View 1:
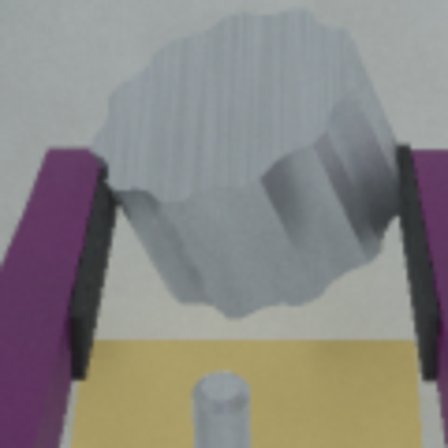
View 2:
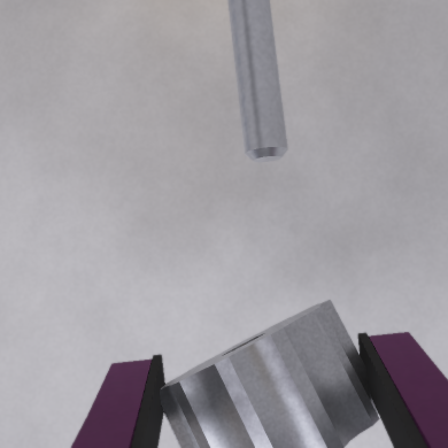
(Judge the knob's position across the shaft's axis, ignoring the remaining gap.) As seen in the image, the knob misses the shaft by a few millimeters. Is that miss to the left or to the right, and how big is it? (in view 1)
To the right, 6.3 mm

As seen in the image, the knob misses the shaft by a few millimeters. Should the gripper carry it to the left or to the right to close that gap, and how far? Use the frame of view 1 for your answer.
To the left, 6.3 mm

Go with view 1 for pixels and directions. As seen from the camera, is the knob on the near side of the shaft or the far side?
near

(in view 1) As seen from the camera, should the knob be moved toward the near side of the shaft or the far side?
far

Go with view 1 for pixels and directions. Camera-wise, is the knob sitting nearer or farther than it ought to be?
nearer

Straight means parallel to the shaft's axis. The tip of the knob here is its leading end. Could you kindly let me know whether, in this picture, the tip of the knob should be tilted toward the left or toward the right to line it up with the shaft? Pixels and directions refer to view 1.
The tip should be tilted toward the left.

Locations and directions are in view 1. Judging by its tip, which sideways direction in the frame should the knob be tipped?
Left

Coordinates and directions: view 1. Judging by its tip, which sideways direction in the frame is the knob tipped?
Right
